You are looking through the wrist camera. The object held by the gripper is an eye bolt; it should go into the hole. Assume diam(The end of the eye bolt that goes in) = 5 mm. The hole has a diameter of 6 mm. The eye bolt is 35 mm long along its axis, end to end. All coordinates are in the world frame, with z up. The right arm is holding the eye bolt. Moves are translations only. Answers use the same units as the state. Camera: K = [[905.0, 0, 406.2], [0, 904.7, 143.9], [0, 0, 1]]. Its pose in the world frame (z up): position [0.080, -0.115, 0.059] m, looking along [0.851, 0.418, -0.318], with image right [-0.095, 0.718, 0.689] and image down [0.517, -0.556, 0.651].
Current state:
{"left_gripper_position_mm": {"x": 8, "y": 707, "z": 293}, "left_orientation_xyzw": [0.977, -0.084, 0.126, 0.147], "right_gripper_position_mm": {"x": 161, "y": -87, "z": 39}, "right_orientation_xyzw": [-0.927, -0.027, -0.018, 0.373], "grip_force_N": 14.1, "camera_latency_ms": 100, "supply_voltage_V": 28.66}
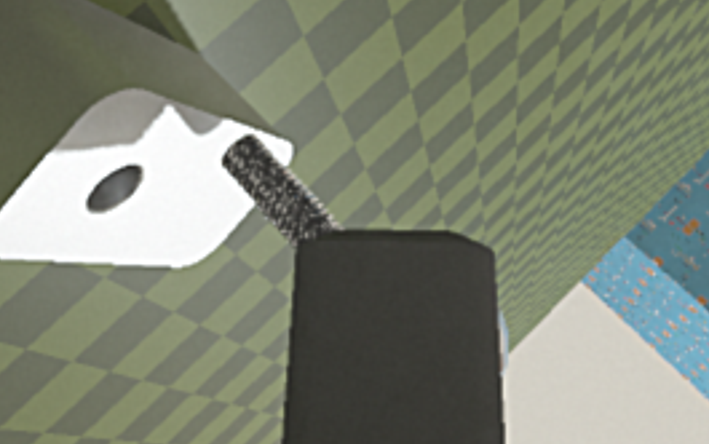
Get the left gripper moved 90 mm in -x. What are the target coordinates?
{"x": -82, "y": 707, "z": 293}
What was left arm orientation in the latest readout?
[0.977, -0.084, 0.126, 0.147]
